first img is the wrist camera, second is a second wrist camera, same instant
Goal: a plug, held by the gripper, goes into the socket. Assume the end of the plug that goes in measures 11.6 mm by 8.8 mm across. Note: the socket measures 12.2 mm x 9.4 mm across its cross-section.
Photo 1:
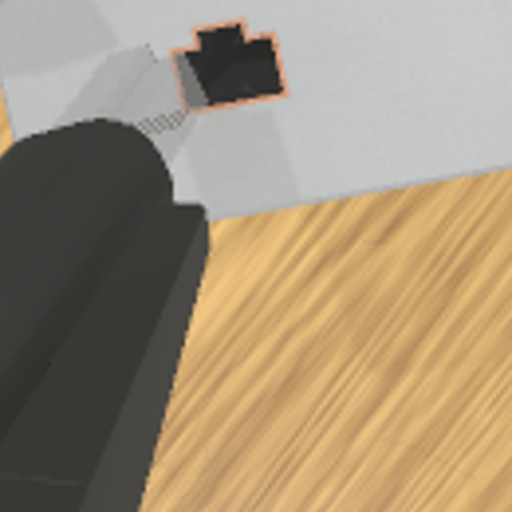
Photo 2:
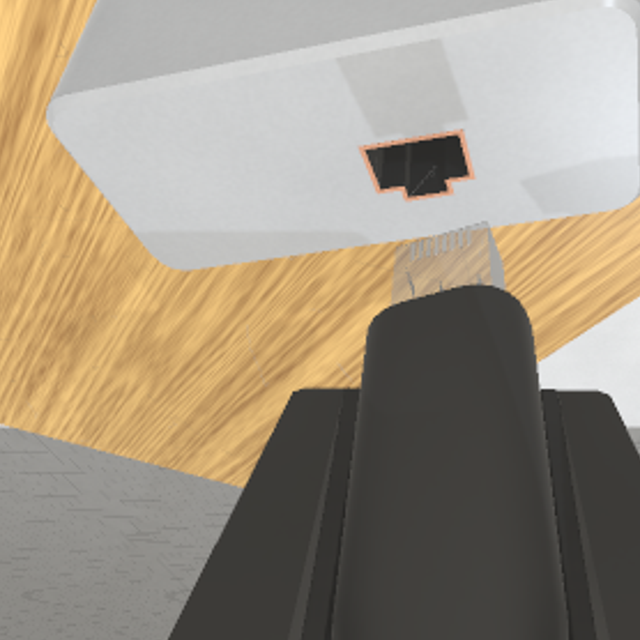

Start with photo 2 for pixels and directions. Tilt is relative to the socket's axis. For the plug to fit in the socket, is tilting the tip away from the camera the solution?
No
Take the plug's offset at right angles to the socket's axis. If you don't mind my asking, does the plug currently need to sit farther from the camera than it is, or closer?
closer
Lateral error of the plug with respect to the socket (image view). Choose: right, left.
Right
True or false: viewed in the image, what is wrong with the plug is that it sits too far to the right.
True
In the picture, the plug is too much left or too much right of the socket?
Too much right
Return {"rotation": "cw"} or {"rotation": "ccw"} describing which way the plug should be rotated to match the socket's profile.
{"rotation": "cw"}
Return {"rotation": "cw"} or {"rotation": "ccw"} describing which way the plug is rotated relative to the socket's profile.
{"rotation": "ccw"}
